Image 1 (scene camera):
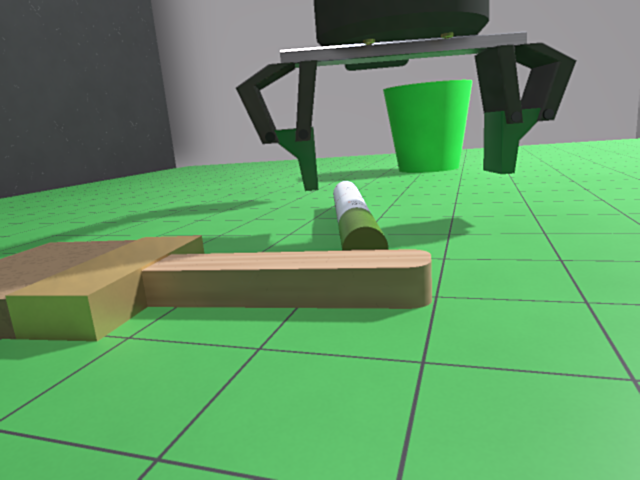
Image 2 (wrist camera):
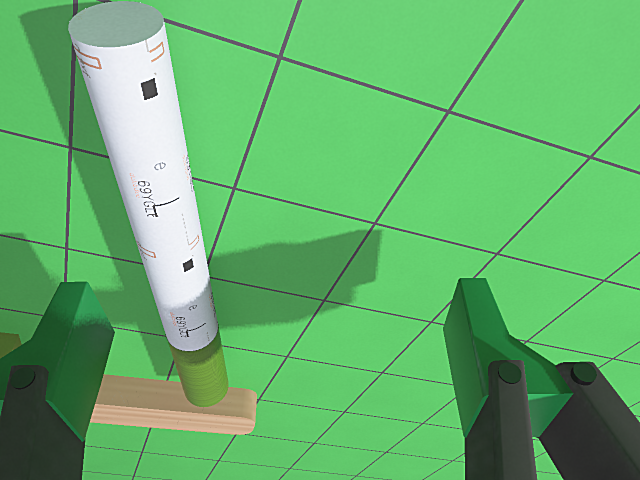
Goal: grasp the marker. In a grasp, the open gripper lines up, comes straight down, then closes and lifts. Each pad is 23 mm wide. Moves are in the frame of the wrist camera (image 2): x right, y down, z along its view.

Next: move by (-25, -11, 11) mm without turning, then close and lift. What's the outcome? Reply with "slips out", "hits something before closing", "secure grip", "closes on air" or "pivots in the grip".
secure grip

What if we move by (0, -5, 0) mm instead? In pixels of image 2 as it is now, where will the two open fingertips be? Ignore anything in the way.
(101, 289) and (449, 286)

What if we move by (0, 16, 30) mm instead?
(141, 349) and (426, 347)

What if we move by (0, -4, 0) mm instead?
(102, 291) and (450, 287)

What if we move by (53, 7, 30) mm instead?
(315, 321) and (600, 318)
